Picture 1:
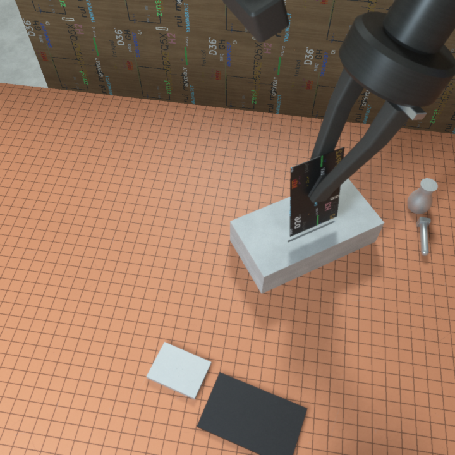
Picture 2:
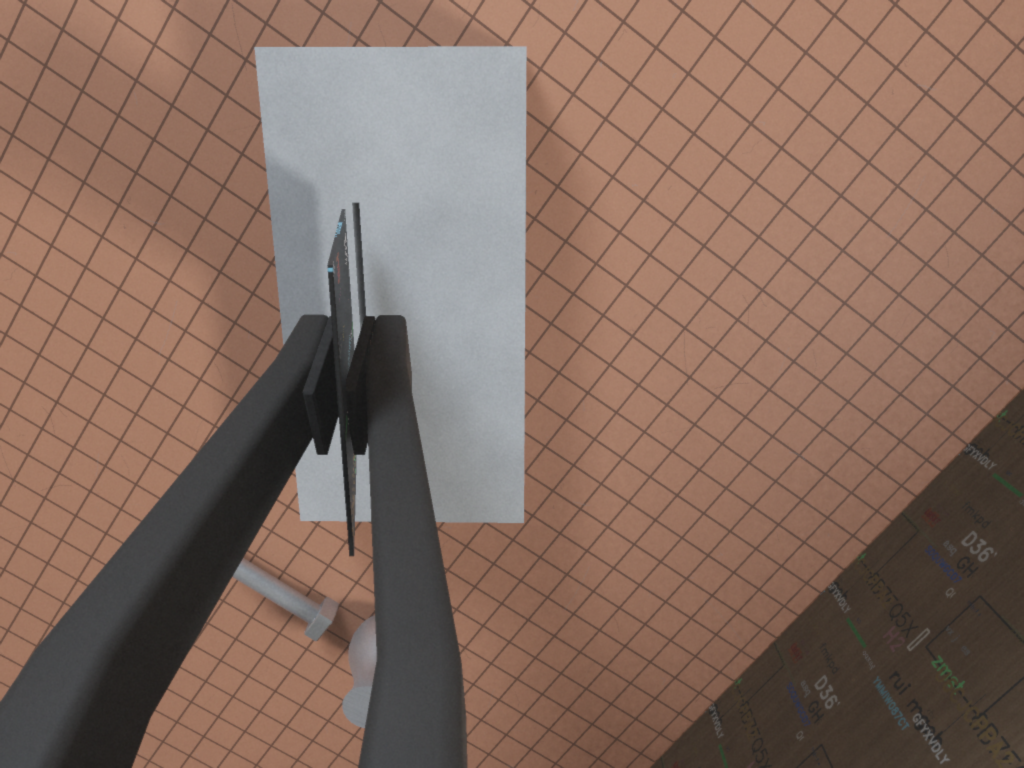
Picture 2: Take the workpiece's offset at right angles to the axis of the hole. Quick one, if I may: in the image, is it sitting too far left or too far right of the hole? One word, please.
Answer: left
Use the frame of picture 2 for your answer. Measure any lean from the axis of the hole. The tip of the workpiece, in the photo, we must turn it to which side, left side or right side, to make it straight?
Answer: right
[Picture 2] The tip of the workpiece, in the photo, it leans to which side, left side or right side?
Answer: left
